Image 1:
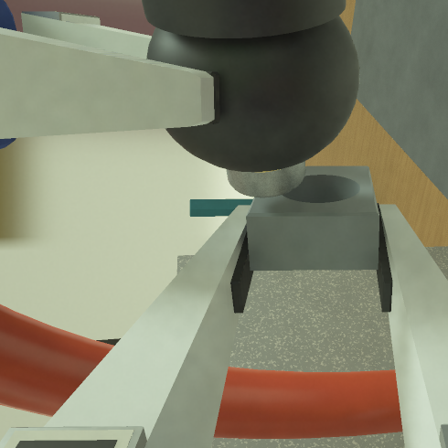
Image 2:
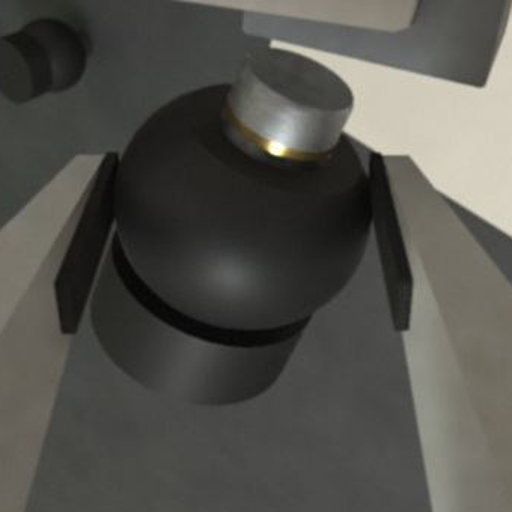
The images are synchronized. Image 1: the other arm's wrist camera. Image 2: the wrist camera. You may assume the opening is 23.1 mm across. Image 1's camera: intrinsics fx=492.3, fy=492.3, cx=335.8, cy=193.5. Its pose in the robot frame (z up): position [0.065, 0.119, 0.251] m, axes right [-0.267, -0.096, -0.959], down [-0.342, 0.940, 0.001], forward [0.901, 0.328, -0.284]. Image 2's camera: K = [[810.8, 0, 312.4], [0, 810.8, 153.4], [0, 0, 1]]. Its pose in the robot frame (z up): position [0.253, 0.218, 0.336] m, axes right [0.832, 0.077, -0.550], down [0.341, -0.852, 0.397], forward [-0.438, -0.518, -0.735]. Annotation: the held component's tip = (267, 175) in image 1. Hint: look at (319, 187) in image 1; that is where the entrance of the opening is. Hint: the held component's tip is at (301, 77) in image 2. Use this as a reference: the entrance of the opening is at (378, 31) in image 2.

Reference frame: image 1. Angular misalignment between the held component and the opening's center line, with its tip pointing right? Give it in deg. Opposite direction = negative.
2
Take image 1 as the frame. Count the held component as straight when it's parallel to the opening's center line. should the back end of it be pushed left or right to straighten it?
right
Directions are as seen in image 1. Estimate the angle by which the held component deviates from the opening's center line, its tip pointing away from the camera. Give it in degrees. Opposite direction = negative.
15
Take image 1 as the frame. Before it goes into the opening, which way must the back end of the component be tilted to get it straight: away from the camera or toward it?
The back end must be tilted 15° away from the camera.
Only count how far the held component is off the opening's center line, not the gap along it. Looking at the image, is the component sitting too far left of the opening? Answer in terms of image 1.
Yes
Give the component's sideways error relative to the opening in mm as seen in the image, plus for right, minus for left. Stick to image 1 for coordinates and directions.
-14.1 mm
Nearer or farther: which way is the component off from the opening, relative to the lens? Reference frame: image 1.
Nearer
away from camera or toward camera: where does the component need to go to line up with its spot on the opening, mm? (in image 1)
away from camera, 7.8 mm
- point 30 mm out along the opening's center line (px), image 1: (317, 80)
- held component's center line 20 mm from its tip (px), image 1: (259, 106)
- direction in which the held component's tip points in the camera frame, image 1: [0.01, 0.81, 0.59]
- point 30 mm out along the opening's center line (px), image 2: (351, 180)
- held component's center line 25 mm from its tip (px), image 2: (249, 192)
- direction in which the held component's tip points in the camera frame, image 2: [0.38, -0.79, -0.47]
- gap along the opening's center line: 6.7 mm
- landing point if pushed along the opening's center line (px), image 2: (306, 39)
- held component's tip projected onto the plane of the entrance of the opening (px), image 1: (268, 199)
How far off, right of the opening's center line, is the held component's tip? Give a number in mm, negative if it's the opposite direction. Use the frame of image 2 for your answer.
-11.8
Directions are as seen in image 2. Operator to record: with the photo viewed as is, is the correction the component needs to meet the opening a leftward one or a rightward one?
Rightward
